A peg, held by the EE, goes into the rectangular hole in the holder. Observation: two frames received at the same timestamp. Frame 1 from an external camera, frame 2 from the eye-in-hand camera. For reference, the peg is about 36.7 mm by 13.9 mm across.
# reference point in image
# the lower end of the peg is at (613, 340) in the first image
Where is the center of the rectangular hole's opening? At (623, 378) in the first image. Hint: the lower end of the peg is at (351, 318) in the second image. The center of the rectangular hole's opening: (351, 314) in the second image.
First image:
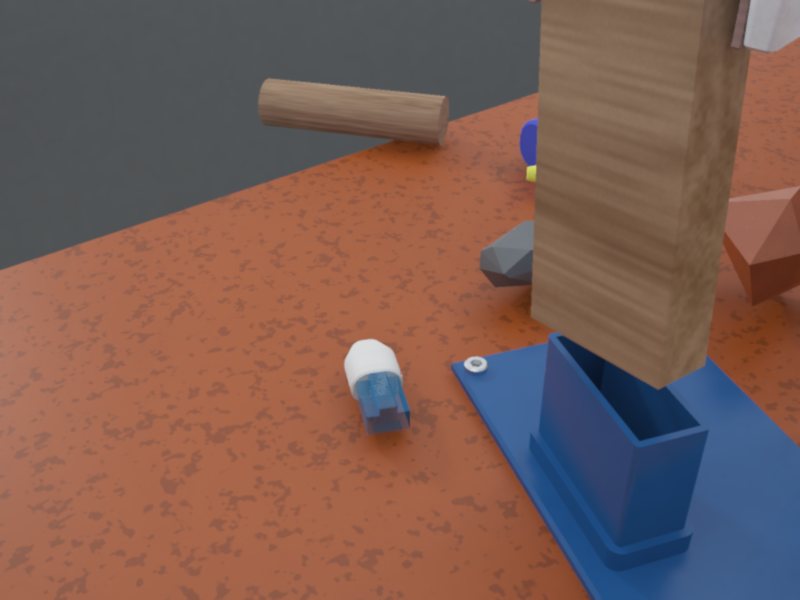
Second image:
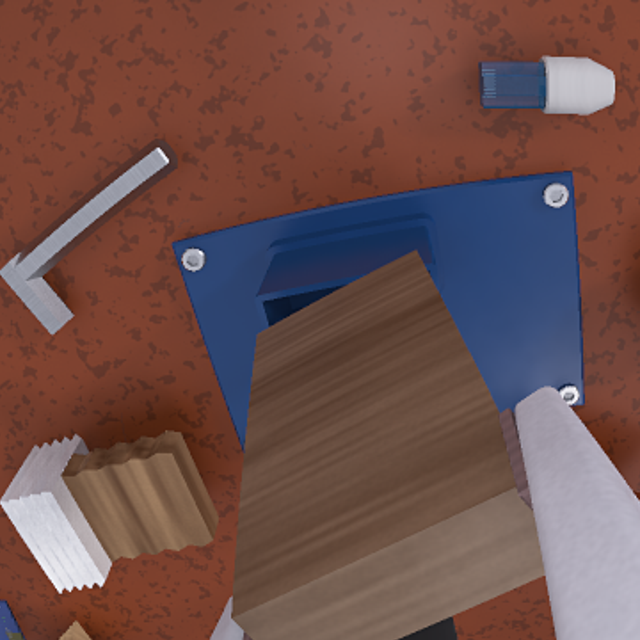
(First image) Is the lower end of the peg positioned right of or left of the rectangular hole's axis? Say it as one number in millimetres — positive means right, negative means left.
-3.5
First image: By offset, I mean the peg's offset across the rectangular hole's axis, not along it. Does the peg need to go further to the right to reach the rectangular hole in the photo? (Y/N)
Y
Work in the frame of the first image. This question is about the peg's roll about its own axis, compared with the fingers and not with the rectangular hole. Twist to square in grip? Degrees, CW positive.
-13°
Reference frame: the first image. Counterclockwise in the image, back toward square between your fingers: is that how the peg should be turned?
Yes
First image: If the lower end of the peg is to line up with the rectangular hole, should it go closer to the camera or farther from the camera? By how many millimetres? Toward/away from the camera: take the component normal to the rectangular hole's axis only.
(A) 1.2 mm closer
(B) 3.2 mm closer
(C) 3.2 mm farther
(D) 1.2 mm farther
D
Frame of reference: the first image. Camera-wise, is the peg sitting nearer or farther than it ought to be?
nearer
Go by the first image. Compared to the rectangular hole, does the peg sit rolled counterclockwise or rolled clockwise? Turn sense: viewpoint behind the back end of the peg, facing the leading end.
counterclockwise
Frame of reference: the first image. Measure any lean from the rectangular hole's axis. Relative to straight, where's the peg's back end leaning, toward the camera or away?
It's leaning away from the camera.
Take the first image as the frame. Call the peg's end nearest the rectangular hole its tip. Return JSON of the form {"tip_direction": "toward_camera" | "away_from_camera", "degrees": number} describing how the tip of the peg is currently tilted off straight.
{"tip_direction": "toward_camera", "degrees": 5}
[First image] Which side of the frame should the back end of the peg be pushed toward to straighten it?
Right
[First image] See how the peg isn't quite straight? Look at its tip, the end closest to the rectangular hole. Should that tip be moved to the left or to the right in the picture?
Left
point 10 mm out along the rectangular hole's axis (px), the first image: (630, 342)
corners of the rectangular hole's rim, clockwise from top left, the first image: (555, 336), (610, 325), (701, 425), (639, 441)
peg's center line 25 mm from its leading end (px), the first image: (622, 233)
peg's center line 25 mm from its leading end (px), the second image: (360, 372)
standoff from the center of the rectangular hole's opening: 10.7 mm
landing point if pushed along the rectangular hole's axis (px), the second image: (352, 299)
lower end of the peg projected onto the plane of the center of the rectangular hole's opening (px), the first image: (607, 378)
